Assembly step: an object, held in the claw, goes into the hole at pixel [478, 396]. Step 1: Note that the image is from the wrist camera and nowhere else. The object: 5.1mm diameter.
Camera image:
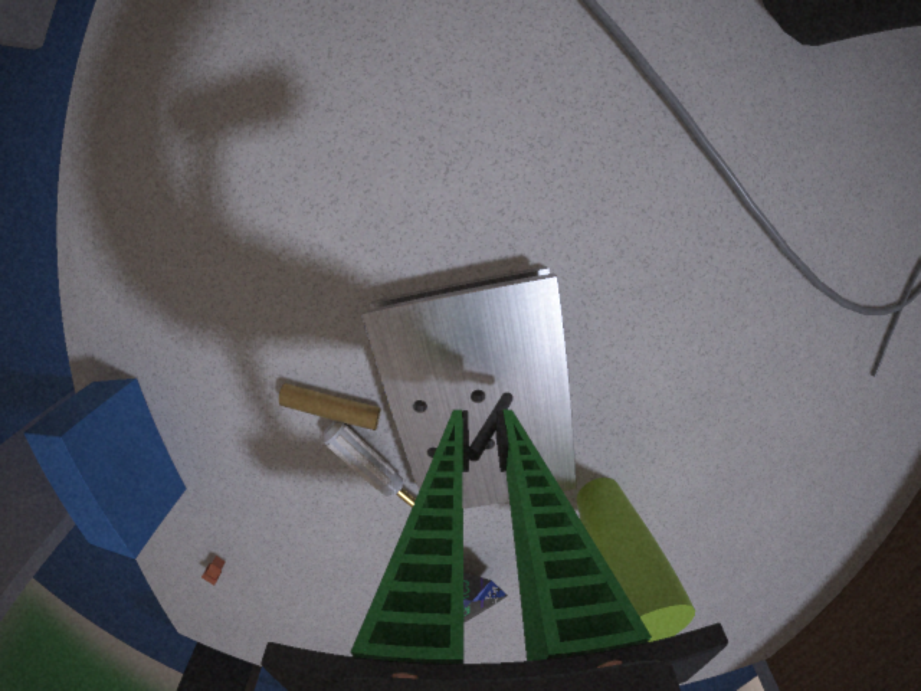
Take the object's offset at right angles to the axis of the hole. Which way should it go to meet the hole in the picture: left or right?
Left

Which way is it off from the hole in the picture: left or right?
Right

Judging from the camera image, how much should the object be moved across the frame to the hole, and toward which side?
12 mm toward the left

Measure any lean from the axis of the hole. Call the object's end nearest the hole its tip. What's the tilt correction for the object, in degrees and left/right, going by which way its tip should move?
21.5° left

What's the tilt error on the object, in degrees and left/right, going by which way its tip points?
21.5° right

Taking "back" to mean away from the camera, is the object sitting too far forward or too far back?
too far forward

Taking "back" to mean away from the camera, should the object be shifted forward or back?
back
